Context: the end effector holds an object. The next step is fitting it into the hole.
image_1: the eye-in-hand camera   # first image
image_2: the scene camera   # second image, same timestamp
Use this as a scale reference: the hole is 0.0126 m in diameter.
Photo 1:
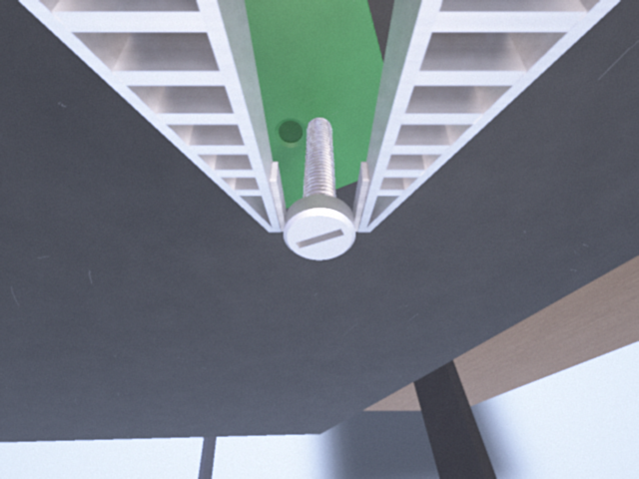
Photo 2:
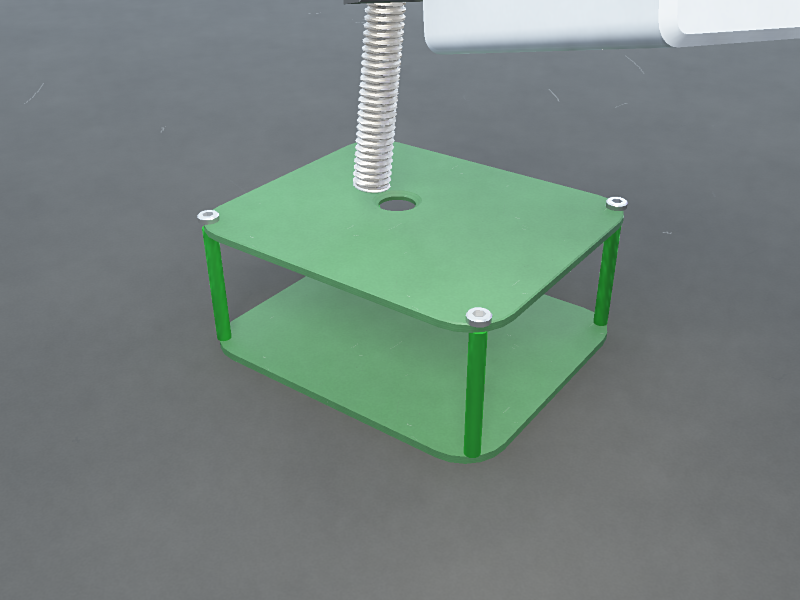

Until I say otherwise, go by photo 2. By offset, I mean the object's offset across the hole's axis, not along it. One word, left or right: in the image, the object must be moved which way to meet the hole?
right
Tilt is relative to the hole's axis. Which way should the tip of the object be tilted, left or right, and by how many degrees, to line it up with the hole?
Right, 5 degrees
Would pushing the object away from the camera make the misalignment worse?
No
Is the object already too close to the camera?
Yes
